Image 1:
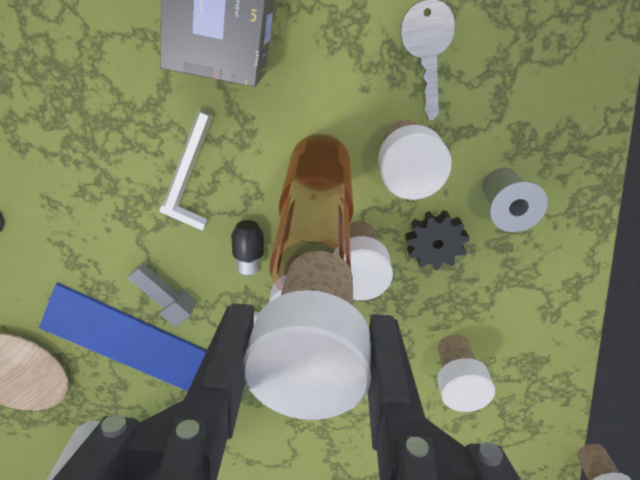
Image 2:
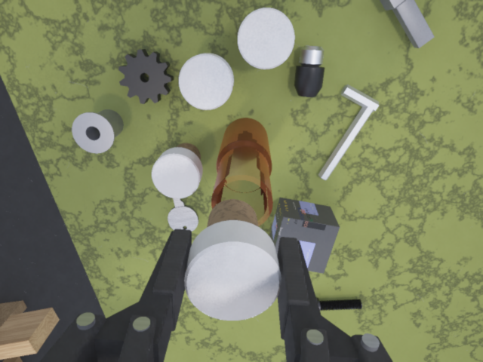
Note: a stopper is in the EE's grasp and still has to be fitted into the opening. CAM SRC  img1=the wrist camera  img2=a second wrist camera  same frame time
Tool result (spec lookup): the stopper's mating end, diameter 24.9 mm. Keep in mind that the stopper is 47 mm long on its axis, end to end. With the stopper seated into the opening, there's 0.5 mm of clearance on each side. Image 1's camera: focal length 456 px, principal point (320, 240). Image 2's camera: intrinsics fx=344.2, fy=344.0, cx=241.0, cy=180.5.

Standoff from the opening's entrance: 11.4 mm
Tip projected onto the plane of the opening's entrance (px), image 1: (321, 261)
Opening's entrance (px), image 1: (310, 270)
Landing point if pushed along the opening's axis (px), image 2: (233, 210)
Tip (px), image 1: (320, 278)
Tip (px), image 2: (232, 221)
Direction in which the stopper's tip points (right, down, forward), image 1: [0.08, -0.50, 0.86]
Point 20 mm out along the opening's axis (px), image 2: (240, 223)
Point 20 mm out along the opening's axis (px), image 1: (307, 302)
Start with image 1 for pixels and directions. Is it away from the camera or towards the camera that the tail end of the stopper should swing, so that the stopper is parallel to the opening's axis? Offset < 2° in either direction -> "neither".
neither
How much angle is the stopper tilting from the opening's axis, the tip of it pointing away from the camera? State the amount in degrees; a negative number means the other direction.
-1
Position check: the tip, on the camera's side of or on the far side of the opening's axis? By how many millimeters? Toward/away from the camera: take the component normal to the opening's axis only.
Camera's side, 4.1 mm
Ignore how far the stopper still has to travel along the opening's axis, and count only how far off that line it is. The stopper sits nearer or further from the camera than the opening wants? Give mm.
Nearer, 4.1 mm.
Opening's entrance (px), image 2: (242, 203)
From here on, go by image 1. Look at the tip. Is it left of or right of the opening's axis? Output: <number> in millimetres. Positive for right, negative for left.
+3.8
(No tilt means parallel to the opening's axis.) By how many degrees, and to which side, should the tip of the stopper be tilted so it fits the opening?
3° to the left
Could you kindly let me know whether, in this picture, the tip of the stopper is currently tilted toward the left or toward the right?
The tip is tilted toward the right.
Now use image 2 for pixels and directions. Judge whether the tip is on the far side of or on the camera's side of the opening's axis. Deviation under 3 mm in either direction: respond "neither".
Far side
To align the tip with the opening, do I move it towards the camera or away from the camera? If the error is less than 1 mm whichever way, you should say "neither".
Towards
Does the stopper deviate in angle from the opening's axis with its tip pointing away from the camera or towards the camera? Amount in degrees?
Away, 1°
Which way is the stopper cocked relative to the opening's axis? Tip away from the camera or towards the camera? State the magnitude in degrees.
Away, 1°
